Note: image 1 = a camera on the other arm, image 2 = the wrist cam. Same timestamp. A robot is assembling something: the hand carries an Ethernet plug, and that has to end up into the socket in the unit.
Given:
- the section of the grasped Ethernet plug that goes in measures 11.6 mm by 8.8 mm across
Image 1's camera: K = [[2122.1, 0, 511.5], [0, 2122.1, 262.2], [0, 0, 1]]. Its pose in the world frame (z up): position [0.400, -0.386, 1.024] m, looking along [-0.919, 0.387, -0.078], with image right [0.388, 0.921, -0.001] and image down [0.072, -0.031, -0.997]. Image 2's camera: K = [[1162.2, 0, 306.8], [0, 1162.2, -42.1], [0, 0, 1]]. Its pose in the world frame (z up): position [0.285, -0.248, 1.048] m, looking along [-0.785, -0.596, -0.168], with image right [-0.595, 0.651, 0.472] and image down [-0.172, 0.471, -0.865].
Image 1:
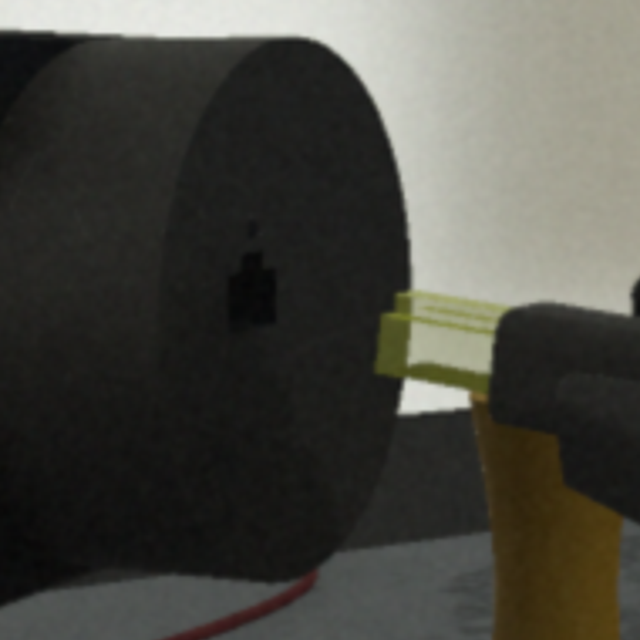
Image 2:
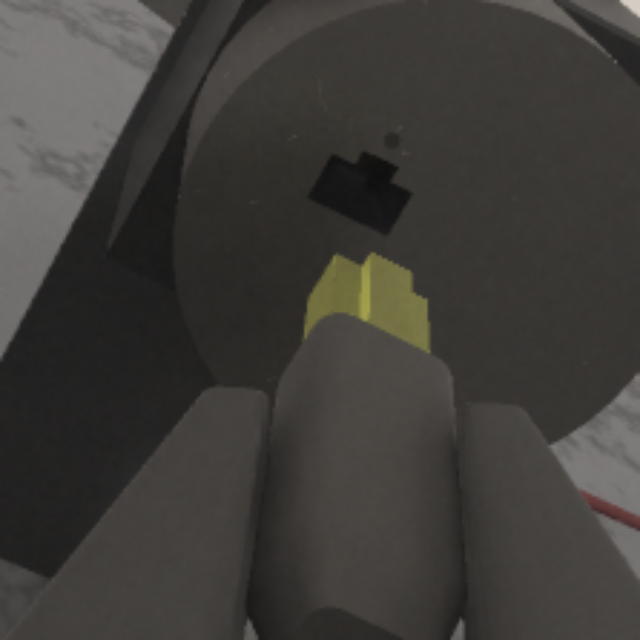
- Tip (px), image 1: (401, 338)
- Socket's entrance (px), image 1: (252, 300)
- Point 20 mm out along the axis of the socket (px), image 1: (406, 306)
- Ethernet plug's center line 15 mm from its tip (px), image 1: (518, 360)
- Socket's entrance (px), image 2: (360, 195)
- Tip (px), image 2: (367, 297)
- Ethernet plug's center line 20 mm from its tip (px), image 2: (363, 414)
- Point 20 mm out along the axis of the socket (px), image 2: (376, 270)
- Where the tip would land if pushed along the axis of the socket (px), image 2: (353, 224)
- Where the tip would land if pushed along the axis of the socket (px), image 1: (257, 332)
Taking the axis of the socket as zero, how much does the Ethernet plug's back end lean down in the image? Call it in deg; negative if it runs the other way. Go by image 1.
+7
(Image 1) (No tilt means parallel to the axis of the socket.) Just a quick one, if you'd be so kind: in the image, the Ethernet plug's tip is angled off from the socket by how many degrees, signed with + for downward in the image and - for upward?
-7°
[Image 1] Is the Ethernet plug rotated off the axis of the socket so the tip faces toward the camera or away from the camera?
Away
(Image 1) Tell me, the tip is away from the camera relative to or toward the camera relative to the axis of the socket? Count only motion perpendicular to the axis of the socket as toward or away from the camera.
Away
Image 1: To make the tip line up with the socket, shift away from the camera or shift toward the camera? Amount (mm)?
Toward, 1.6 mm
